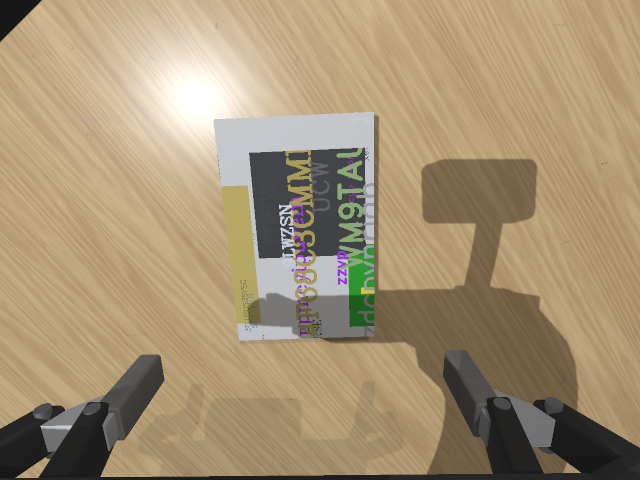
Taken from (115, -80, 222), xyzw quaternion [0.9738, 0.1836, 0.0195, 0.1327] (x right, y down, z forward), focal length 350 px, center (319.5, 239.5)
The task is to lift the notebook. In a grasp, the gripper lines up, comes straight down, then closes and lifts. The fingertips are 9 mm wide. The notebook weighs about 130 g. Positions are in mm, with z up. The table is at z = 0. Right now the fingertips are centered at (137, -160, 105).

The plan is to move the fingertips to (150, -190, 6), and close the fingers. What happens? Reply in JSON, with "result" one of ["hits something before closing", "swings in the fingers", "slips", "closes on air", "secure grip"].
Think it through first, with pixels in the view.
Open fingertips: (233, 320) and (391, 318)
Their height above the table: 6 mm
Way in: clear.
The fingers overlap it by 6 mm from their tips.
Width at the pads: 91 mm
Once gripped, the pads press on it head-on.
Weight: about 130 g
Center of mass: (301, 234), 60 mm horizontally from the middle of where it's gripped
The pads can hold that.
Answer: {"result": "secure grip"}
